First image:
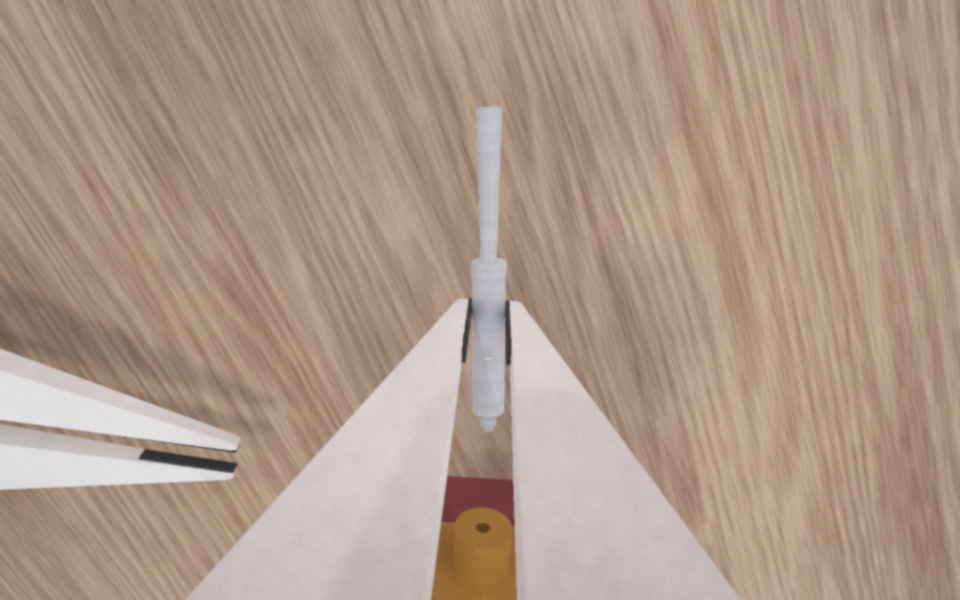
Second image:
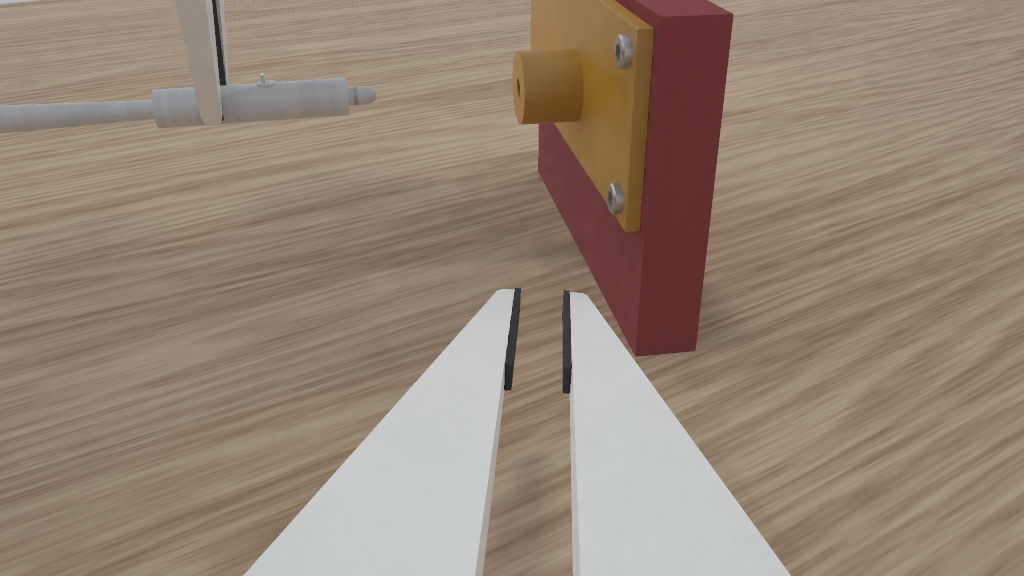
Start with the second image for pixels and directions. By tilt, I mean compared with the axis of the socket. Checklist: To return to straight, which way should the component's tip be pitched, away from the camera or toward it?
The tip should be pitched 2° toward the camera.
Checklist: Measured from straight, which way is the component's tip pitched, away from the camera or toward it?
The tip is pitched 2° away from the camera.
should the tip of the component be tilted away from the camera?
no
